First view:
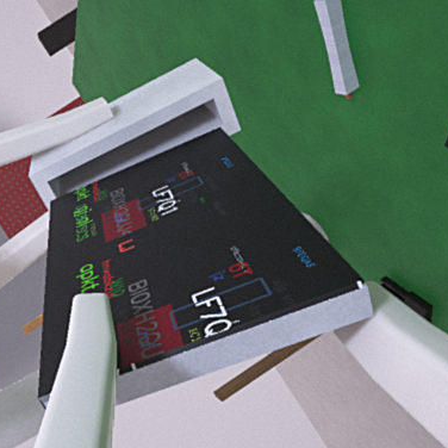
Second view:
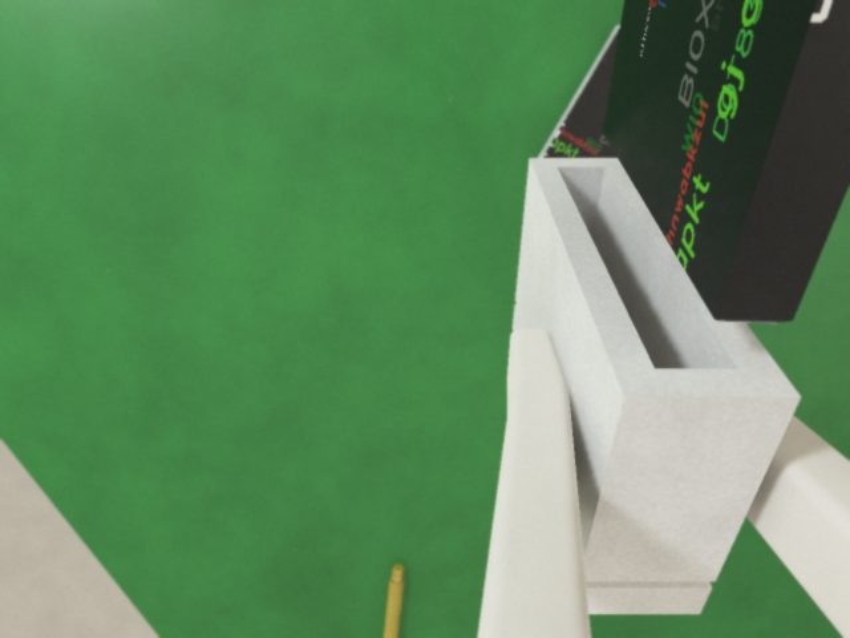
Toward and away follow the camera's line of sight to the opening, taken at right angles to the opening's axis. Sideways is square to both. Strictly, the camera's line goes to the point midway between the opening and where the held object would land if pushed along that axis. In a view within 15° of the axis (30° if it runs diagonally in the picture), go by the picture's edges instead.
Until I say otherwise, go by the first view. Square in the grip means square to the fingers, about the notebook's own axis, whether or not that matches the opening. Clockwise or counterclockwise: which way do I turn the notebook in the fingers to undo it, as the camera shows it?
clockwise
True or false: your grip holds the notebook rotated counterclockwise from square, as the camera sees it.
True
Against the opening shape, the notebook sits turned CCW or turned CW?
CW
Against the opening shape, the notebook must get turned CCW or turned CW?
CCW
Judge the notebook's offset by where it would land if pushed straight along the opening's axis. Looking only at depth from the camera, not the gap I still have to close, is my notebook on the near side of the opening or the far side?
It's on the far side.
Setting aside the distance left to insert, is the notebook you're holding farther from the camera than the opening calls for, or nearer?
Farther
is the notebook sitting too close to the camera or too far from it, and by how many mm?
too far from the camera, 6.2 mm
